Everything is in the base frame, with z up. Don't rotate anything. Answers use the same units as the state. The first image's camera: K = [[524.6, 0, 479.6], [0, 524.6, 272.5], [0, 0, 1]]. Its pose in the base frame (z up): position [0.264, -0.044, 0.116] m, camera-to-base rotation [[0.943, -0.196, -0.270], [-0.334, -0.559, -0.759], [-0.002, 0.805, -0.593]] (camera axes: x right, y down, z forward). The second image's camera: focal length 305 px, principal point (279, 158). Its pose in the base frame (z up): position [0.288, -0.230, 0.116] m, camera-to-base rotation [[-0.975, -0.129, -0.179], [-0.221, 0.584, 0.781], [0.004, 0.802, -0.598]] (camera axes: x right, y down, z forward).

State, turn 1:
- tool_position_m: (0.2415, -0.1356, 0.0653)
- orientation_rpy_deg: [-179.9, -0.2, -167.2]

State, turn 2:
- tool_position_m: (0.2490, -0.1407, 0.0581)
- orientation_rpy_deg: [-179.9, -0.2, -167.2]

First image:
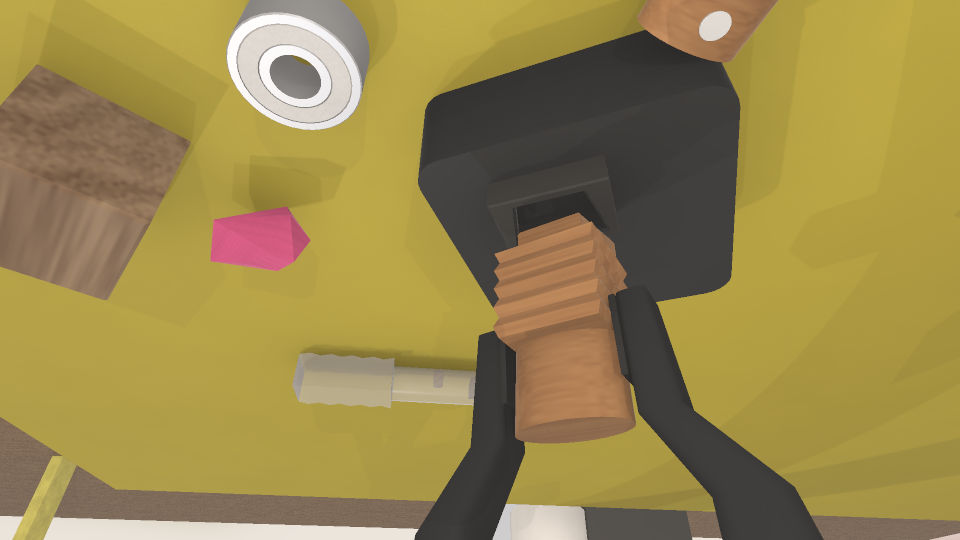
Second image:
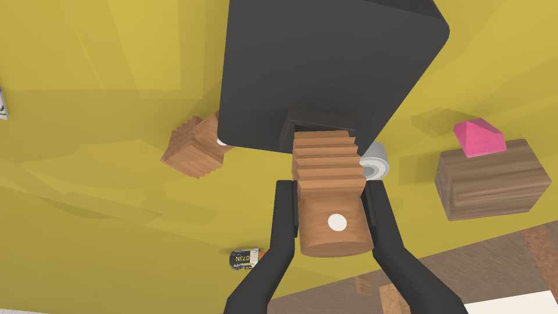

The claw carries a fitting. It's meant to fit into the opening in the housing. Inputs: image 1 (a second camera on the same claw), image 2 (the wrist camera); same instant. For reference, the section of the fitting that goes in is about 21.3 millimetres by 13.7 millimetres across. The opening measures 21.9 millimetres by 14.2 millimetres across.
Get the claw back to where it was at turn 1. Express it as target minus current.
(-0.0075, 0.0051, 0.0072)
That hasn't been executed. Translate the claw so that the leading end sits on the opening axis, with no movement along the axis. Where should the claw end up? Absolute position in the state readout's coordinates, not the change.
(0.2489, -0.1378, 0.0581)
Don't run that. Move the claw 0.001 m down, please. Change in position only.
(0.0000, 0.0000, -0.0010)
